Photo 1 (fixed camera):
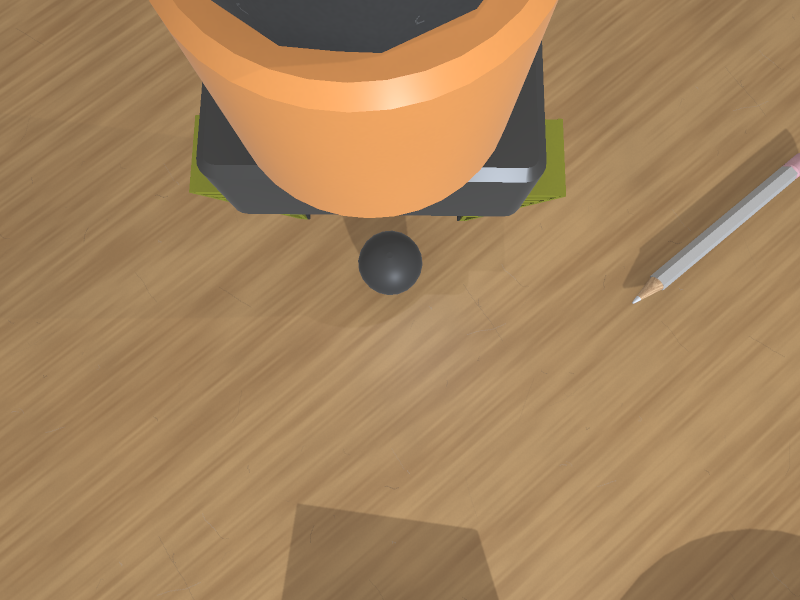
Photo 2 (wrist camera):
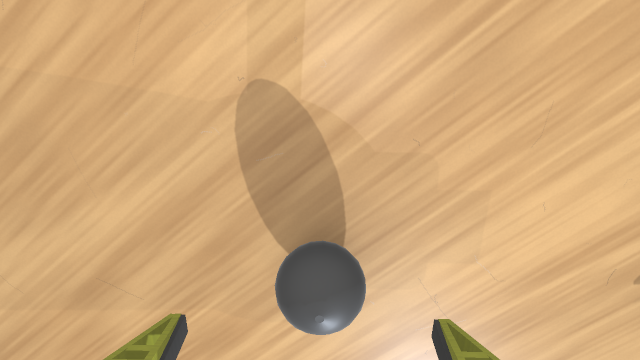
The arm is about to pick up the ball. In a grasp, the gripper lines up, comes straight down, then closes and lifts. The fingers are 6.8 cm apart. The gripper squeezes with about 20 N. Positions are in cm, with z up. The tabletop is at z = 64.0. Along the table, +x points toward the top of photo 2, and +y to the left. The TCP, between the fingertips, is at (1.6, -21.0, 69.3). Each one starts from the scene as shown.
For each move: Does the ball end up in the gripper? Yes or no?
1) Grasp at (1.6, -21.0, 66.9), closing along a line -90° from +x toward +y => No
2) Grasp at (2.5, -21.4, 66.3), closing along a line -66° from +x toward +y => No
